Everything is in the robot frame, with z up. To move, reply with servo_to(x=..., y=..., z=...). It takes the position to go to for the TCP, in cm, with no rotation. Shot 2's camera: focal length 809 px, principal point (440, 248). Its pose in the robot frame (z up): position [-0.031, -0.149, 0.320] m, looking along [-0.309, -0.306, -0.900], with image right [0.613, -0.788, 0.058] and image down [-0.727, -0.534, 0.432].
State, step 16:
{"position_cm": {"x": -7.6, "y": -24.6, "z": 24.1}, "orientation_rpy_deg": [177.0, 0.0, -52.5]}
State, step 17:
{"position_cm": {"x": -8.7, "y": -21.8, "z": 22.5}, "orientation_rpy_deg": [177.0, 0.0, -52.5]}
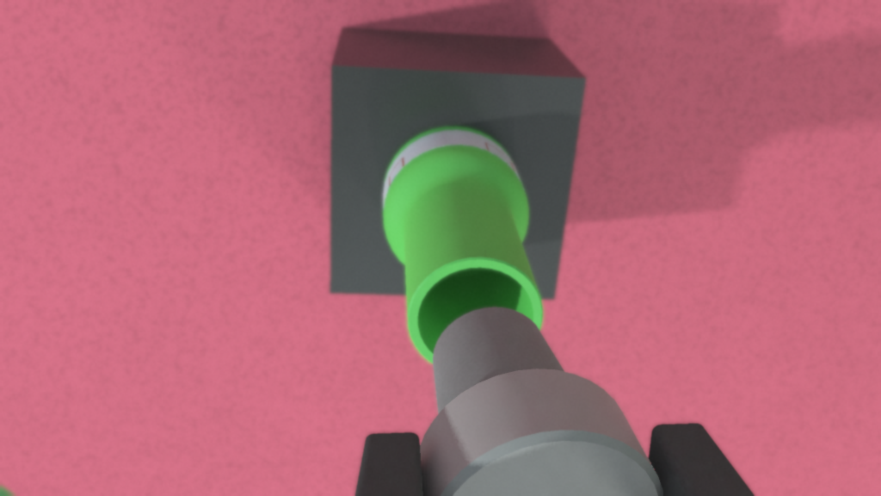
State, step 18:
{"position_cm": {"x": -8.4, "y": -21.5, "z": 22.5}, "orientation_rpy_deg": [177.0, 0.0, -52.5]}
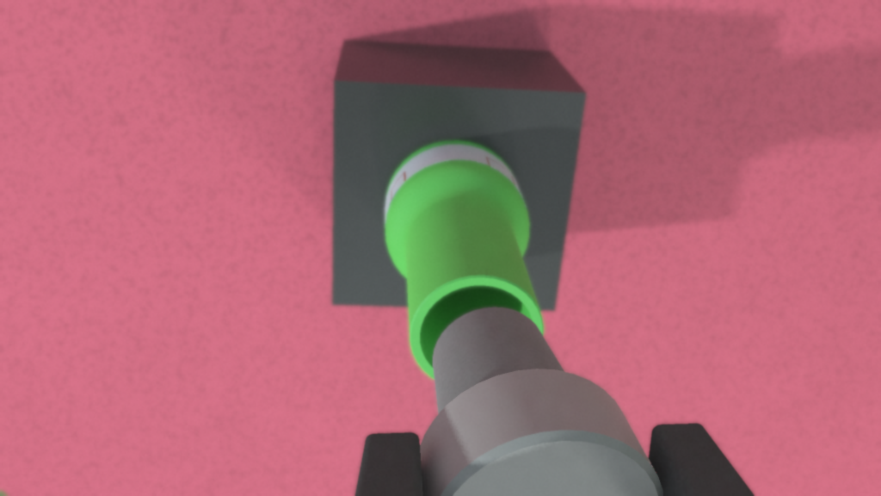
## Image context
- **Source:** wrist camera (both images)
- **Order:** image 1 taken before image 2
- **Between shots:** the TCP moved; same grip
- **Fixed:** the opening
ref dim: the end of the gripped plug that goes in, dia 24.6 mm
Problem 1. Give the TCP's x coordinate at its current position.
-8.4
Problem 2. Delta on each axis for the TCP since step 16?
{"x": -0.8, "y": 3.1, "z": -1.6}
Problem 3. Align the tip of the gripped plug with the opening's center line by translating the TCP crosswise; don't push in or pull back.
servo_to(x=-9.1, y=-22.1, z=22.5)
